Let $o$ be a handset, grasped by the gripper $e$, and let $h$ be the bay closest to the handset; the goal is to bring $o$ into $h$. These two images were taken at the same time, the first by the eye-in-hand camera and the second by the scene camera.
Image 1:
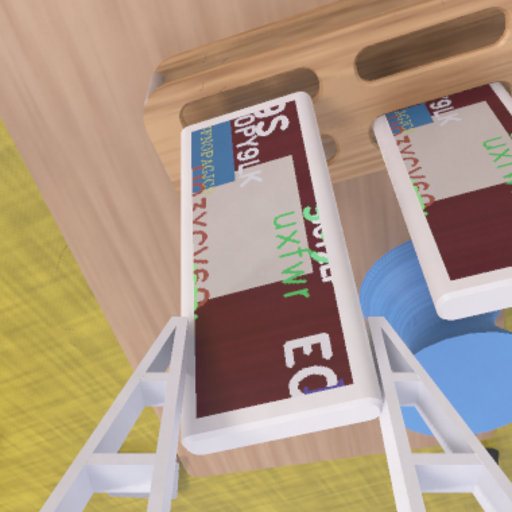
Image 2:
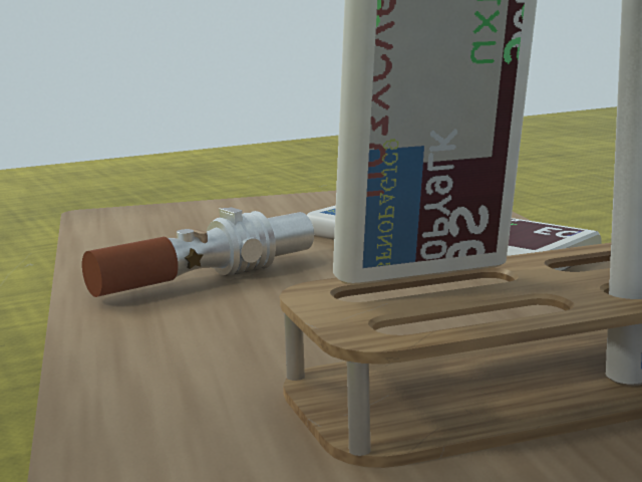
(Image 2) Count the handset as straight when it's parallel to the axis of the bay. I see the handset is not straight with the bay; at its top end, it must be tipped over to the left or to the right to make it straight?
It must be tipped to the left.

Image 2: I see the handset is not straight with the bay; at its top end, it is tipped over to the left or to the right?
It is tipped to the right.

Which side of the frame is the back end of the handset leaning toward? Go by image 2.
Right

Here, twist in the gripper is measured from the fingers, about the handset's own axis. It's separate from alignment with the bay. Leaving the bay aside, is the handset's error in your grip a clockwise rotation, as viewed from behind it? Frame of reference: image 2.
No

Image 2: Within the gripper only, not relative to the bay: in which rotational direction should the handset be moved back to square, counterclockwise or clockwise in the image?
Clockwise

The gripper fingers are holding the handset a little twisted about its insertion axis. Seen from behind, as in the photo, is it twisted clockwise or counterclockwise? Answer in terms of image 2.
Counterclockwise

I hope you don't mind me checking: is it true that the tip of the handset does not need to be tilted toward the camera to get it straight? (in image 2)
No

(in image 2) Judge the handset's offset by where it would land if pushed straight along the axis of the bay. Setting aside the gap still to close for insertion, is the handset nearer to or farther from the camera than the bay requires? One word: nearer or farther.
nearer

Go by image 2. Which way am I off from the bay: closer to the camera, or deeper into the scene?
Closer to the camera.

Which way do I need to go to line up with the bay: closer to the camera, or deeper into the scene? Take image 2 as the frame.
Deeper into the scene.

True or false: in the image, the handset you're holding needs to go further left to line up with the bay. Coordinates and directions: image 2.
False

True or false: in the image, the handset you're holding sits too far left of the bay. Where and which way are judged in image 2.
True

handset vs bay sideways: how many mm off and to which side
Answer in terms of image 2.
1.3 mm, left
